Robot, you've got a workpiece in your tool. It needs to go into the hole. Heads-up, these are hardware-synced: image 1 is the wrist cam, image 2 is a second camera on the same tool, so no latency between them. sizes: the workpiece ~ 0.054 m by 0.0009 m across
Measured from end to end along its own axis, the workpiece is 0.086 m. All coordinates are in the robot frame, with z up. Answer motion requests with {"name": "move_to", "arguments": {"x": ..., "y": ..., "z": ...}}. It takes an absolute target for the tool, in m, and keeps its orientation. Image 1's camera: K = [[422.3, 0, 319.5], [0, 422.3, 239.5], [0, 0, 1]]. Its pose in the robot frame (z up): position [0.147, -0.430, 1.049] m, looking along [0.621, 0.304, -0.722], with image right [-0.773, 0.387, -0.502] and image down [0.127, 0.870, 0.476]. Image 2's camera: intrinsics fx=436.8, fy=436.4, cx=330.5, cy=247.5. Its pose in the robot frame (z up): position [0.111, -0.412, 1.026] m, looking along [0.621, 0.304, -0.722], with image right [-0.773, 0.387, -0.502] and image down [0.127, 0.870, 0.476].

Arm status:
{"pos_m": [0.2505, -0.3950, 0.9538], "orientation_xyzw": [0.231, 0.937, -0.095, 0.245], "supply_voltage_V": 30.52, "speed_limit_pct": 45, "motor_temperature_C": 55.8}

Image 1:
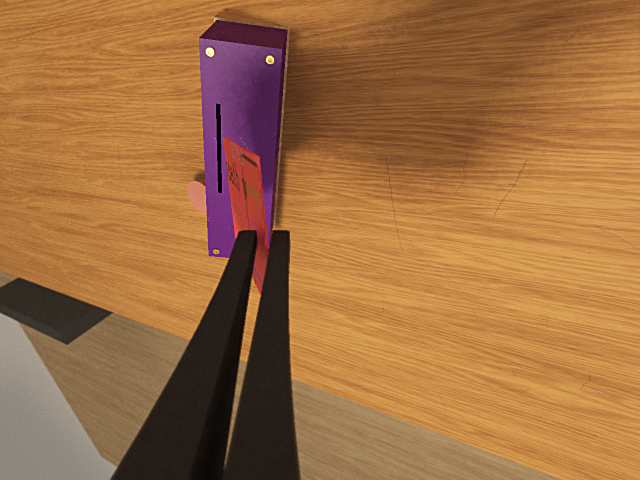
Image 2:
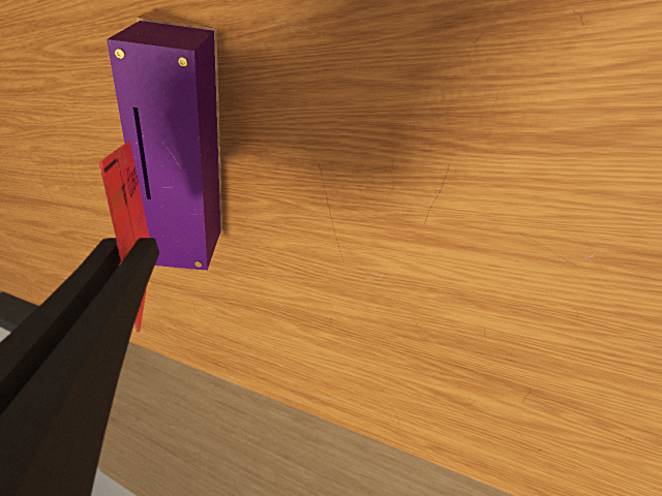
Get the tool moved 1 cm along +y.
{"name": "move_to", "arguments": {"x": 0.2505, "y": -0.3850, "z": 0.9538}}

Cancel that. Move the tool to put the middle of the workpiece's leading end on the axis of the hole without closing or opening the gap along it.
{"name": "move_to", "arguments": {"x": 0.2605, "y": -0.4012, "z": 0.9607}}

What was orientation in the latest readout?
[0.231, 0.937, -0.095, 0.245]
